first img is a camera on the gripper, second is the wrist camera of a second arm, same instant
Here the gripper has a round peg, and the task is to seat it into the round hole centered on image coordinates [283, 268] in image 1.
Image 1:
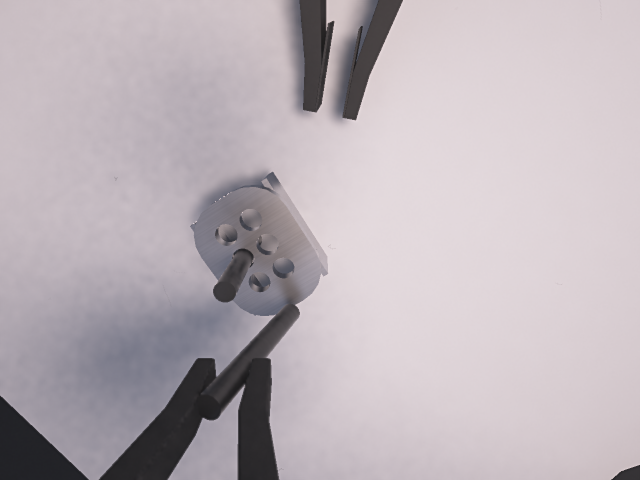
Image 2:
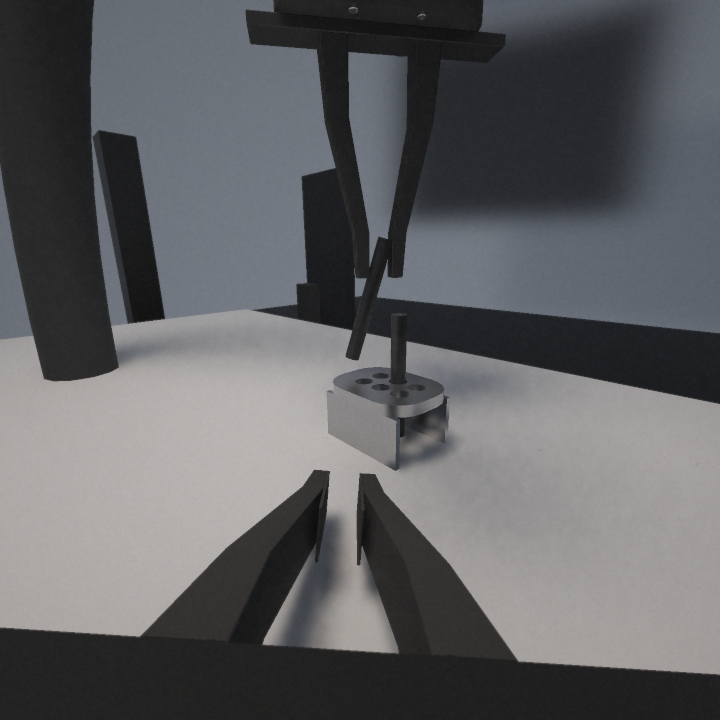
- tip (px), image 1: (291, 312)
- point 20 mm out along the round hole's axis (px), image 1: (279, 283)
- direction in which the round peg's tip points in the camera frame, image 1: [0.27, -0.22, 0.94]
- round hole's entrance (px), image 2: (364, 381)
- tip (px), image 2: (352, 357)
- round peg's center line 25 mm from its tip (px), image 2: (362, 321)
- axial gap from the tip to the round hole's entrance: 9.7 mm
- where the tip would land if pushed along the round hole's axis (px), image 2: (352, 371)
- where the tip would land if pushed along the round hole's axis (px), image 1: (292, 304)
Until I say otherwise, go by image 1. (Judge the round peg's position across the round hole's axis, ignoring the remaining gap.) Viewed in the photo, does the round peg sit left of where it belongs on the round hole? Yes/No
No
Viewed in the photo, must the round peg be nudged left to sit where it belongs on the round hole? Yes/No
Yes
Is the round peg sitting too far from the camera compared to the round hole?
Yes
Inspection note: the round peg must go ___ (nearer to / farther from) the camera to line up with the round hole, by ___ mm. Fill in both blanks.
Nearer to, 18.6 mm
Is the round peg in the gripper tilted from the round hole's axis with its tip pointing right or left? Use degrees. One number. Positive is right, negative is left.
+16
